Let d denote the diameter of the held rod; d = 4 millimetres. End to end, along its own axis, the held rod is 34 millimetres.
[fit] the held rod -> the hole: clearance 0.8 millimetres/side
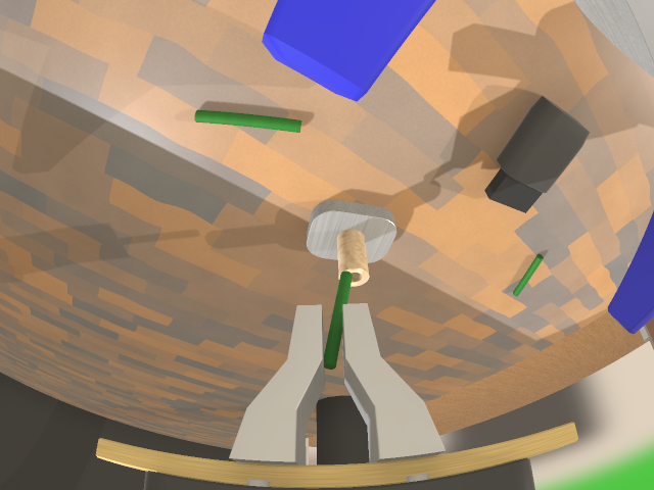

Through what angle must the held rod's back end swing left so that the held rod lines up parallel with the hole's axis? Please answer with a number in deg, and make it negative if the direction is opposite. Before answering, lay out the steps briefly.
Tip at [346, 274]
30 mm back along its center line: [331, 355]
If it were straight, that would be at [352, 356]
The difference has a component of 21.0 px left
At about 3.48 px/mm, that's 21.0 / 3.48 = 6.0 mm
Its back end leans asin(6.0 / 30) = 12° that way, so its tip points right
=> -12
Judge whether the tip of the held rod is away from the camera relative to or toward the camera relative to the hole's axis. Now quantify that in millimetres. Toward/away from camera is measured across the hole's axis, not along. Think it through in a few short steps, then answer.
Tip at [346, 274], hole at [354, 277]
Gap along the axis ≈ 2.2 mm
Pushed straight in, it lands at [346, 269]
Its miss has a component of 9.0 px toward the camera
Scale that way ≈ 1.75 px/mm
Offset = 9.0 / 1.75 = 5.1 mm
=> 5.1 mm toward
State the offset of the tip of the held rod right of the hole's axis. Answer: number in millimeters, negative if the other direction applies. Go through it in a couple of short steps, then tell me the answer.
Tip at [346, 274], hole at [354, 277]
Gap along the axis ≈ 2.2 mm
Pushed straight in, it lands at [346, 269]
Its miss has a component of 7.1 px left
Scale that way ≈ 2.87 px/mm
Offset = 7.1 / 2.87 = 2.5 mm
=> -2.5
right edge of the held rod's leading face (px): [352, 274]
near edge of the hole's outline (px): [353, 272]
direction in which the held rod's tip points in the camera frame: [0.17, -0.72, 0.67]
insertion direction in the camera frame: [-0.03, -0.73, 0.68]
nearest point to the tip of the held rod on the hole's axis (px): [354, 282]
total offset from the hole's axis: 5.7 mm
